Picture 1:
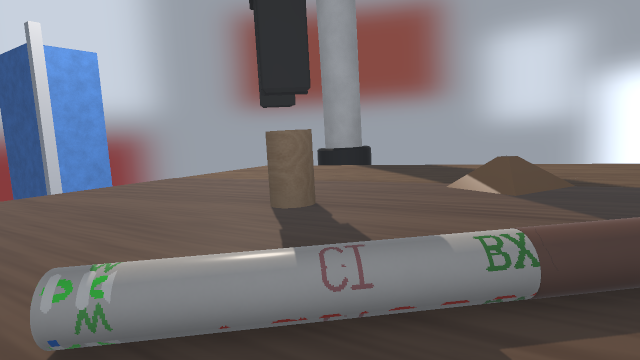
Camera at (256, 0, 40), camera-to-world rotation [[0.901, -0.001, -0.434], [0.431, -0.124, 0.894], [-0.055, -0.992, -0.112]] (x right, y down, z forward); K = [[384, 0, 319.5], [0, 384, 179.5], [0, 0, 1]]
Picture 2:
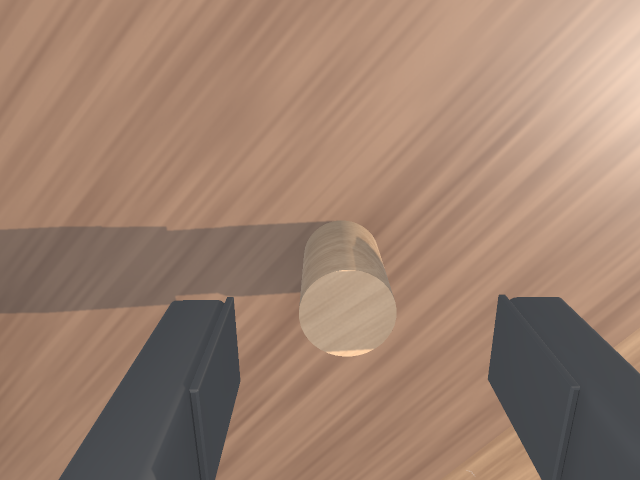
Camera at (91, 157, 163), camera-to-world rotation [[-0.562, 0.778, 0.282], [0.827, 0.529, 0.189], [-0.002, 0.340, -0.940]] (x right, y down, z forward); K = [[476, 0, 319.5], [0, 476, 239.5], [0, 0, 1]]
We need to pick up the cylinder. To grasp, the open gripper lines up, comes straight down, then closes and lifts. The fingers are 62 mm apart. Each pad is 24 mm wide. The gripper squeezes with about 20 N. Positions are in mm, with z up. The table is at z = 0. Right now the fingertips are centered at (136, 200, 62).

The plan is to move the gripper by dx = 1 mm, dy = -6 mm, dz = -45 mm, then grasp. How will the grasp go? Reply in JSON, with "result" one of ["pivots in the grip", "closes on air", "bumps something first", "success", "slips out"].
{"result": "success"}
